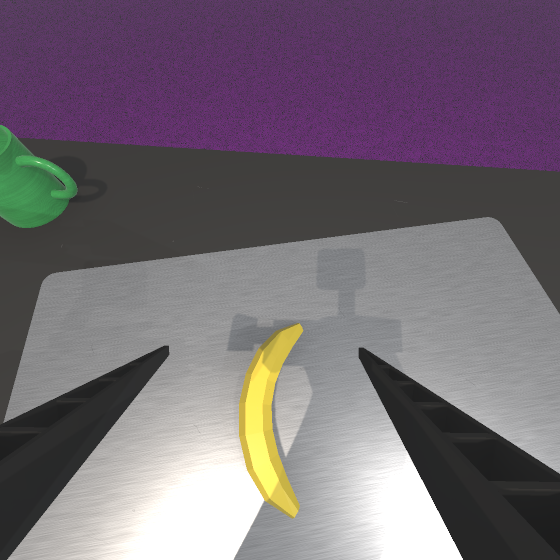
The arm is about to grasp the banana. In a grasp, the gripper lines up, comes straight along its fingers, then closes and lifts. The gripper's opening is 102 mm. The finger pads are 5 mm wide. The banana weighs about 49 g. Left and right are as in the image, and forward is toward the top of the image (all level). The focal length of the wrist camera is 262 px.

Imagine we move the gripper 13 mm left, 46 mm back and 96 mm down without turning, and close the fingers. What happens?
It's held firmly, and lifts cleanly.
